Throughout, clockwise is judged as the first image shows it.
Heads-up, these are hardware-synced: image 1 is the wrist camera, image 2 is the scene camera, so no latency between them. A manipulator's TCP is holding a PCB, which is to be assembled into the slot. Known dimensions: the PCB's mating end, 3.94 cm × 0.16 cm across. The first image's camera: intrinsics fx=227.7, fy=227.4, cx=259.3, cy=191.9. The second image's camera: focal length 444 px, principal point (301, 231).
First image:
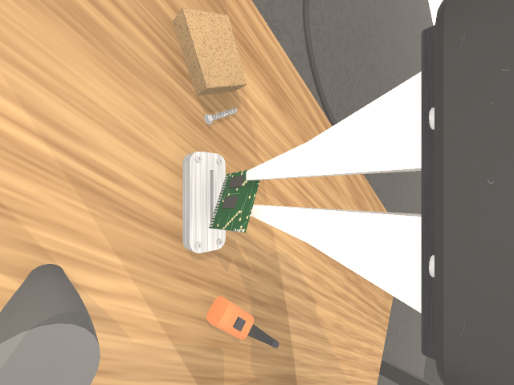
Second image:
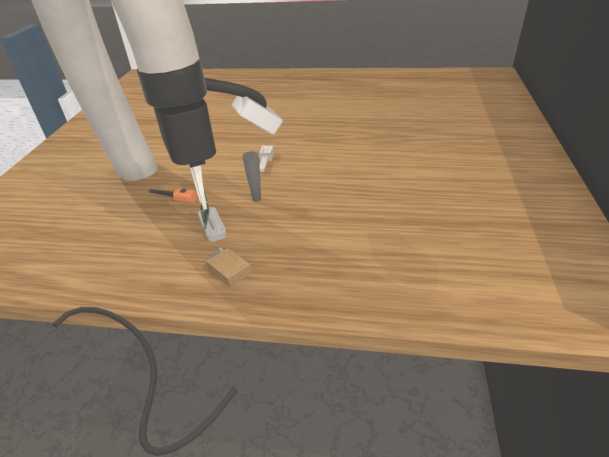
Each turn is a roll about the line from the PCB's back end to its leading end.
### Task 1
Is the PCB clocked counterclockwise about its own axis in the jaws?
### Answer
No

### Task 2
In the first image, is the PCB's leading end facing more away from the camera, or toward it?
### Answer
Away

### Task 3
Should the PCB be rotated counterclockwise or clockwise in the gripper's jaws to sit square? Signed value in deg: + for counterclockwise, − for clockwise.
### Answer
23
